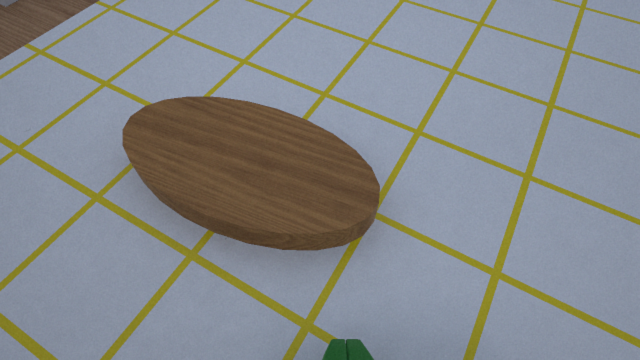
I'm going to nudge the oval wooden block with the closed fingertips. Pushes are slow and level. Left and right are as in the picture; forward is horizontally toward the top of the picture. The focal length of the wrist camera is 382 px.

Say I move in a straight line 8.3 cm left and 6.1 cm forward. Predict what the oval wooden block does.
It slides along with almost no turn.

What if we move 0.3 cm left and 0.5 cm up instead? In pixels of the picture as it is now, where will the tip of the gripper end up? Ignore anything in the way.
(337, 340)

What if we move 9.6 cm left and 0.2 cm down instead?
(69, 344)
